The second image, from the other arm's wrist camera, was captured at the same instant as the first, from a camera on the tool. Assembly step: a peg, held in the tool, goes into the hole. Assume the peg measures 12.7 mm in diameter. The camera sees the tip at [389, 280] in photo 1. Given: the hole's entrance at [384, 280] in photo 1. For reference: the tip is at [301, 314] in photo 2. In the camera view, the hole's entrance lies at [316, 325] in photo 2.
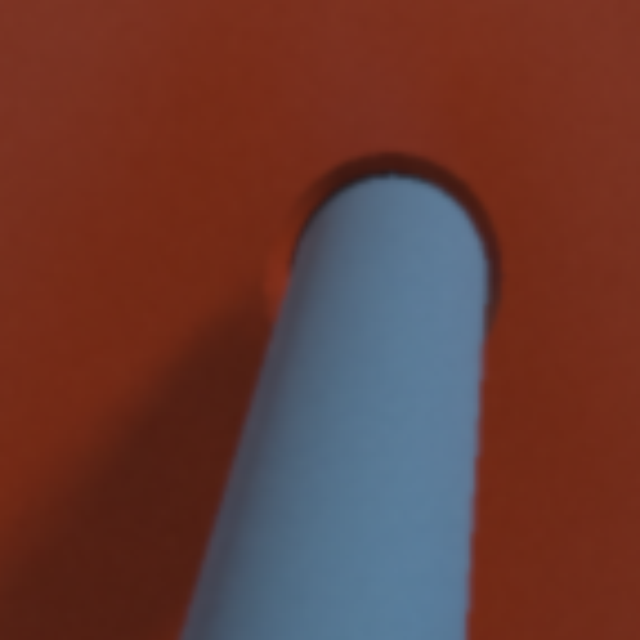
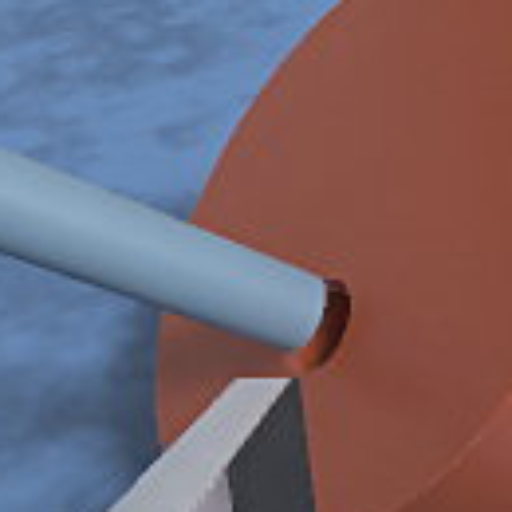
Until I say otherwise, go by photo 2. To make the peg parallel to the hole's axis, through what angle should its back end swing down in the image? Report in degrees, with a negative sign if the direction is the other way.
-2

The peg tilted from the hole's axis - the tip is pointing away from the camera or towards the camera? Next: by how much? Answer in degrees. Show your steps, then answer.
Tip at [301, 314]
30 mm back along its center line: [109, 241]
If it were straight, that would be at [120, 236]
The difference has a component of 8.9 px away from the camera
At about 3.09 px/mm, that's 8.9 / 3.09 = 2.9 mm
Its back end leans asin(2.9 / 30) = 6° that way, so its tip points towards the camera
=> Towards, 6 deg

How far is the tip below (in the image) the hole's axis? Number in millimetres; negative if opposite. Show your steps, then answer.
Tip at [301, 314], hole at [316, 325]
Gap along the axis ≈ 3.6 mm
Pushed straight in, it lands at [320, 322]
Its miss has a component of 4.9 px up in the image
Scale that way ≈ 6.43 px/mm
Offset = 4.9 / 6.43 = 0.8 mm
=> -0.8

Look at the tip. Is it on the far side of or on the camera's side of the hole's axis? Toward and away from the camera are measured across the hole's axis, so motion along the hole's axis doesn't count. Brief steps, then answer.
Photo 2: tip at [301, 314], hole at [316, 325]
Photo 1: tip at [389, 280], hole at [384, 280]
Let g be the gap along the axis, d the offset away from photo 2's camera, and s the offset downward in photo 2
s ≈ -0.8 mm
In photo 2 it looks 2.7 mm out along the axis: 0.85 g + 0.53 d = 2.7
In photo 1 it looks 0.3 mm across the axis (right is positive): -0.94 d + 0.33 s = 0.3
Solving: g = 3.6 mm, d = -0.6 mm
=> Camera's side
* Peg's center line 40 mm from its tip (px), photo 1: [334, 590]
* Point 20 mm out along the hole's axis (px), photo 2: [204, 278]
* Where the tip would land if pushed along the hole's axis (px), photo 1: [388, 265]

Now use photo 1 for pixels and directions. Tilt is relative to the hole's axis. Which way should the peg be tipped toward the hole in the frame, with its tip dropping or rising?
dropping

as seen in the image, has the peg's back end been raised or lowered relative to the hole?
it's been lowered.
